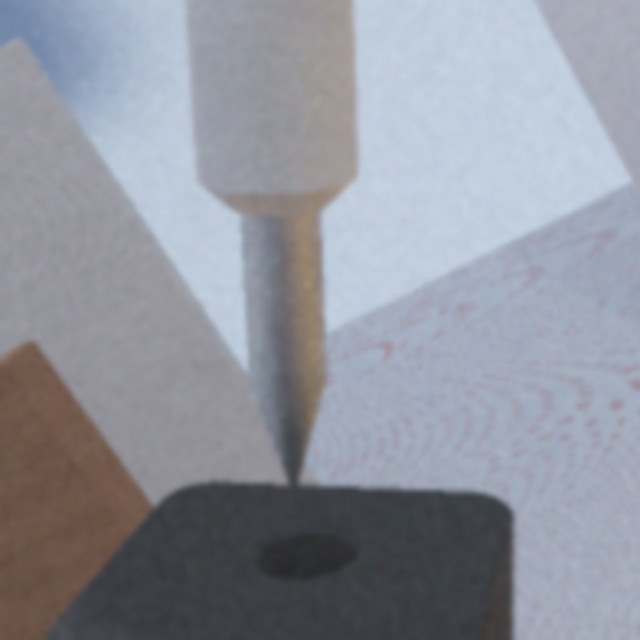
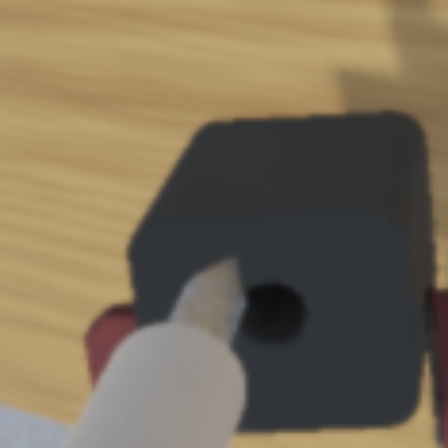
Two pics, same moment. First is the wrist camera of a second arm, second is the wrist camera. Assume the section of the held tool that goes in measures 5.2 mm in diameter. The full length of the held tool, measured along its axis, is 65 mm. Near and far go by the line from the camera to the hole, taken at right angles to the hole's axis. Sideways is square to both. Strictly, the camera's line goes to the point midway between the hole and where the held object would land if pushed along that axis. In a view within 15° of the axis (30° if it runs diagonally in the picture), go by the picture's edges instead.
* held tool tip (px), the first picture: (294, 481)
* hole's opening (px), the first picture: (306, 550)
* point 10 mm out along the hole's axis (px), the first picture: (299, 409)
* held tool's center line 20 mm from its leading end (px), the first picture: (280, 206)
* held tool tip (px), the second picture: (231, 261)
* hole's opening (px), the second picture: (272, 315)
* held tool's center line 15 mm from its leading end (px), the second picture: (196, 340)
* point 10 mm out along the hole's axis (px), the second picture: (253, 369)
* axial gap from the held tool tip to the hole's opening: 1.7 mm
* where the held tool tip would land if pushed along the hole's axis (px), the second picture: (234, 253)
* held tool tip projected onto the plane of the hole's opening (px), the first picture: (295, 503)
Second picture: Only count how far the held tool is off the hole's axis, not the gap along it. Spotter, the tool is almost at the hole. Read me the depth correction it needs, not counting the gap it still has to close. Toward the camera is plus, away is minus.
-4.6 mm
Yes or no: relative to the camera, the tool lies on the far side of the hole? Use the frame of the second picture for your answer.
No
